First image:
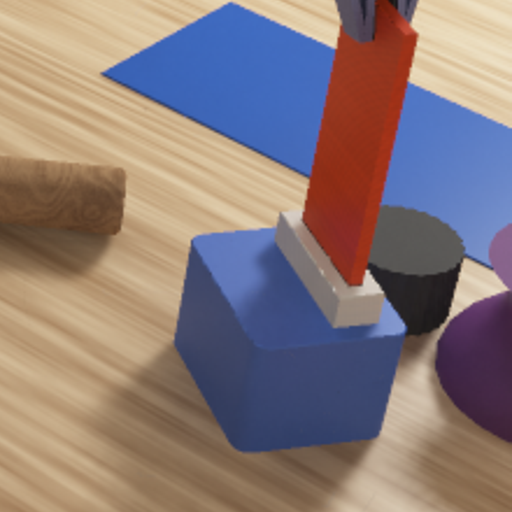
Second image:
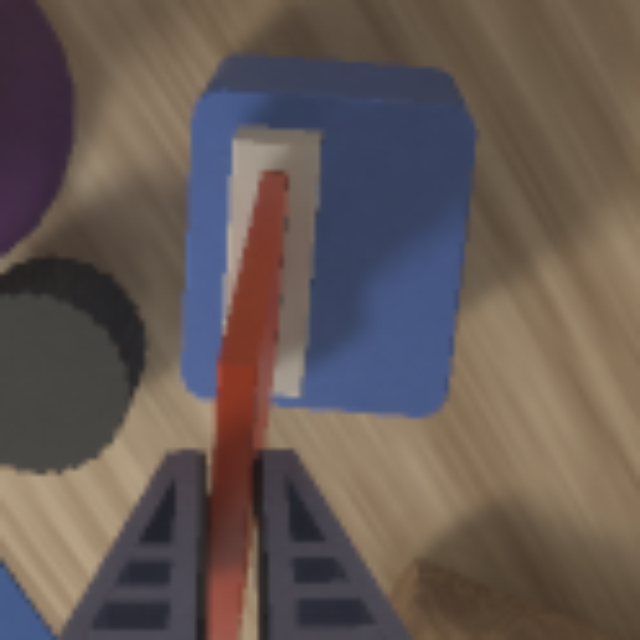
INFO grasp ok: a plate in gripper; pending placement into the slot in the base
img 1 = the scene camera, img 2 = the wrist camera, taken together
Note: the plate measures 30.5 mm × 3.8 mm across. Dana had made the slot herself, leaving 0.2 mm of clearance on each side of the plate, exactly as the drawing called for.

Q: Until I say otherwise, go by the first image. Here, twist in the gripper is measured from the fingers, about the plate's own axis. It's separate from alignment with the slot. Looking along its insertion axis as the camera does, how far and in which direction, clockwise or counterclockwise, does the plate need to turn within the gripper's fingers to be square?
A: It needs to turn 4° counterclockwise in the fingers.

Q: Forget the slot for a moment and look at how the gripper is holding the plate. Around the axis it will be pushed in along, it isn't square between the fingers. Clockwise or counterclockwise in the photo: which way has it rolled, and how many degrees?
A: clockwise, 4 degrees

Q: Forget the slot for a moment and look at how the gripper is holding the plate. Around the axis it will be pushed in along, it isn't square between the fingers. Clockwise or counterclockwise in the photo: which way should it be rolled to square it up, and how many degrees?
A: counterclockwise, 4 degrees
